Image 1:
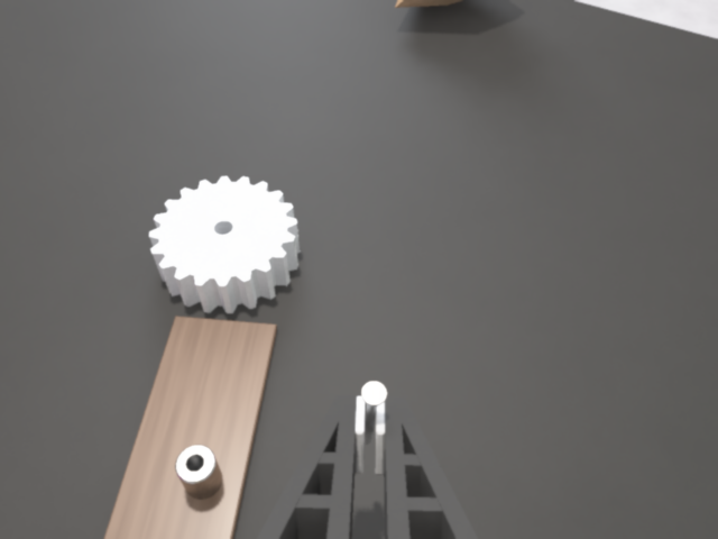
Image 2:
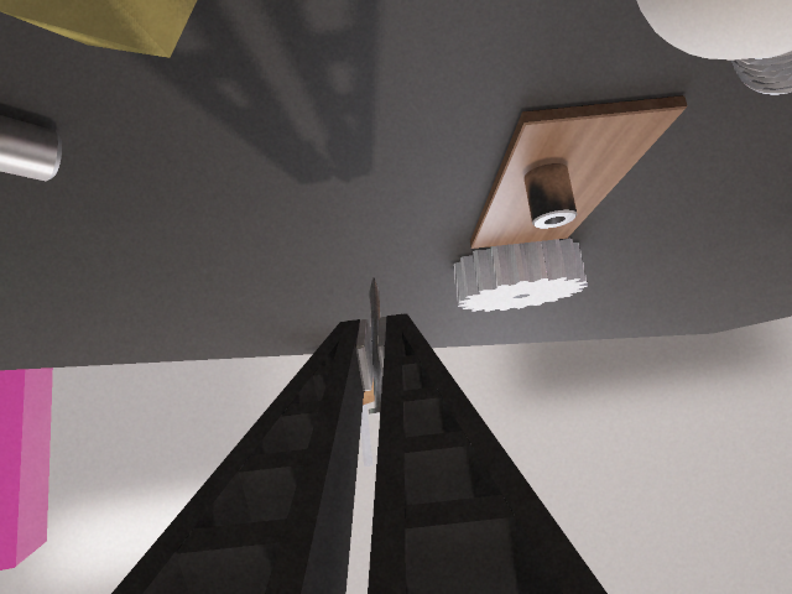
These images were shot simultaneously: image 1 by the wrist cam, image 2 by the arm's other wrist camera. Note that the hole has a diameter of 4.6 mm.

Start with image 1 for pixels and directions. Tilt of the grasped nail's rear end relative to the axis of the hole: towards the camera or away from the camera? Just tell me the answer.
Towards
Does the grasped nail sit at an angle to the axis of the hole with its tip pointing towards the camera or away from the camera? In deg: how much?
Away, 5.7°
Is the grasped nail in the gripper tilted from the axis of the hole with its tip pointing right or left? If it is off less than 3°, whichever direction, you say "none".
none
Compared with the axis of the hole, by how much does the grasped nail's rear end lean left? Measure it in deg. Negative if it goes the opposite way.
-1.1
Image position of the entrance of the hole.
(195, 463)
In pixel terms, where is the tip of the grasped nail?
(366, 444)
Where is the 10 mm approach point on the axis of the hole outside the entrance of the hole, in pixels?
(186, 445)
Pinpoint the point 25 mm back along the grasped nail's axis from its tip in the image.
(372, 401)
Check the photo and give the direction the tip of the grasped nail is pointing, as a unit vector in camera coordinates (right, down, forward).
[-0.03, 0.55, 0.84]
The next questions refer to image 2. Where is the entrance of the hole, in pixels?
(554, 220)
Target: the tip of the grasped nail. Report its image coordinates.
(373, 277)
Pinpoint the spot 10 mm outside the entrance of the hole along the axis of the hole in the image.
(563, 265)
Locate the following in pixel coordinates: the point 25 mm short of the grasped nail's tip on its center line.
(379, 391)
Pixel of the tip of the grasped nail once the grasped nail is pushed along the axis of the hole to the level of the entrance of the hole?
(370, 249)
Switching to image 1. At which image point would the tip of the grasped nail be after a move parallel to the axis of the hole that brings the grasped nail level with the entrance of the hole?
(366, 456)
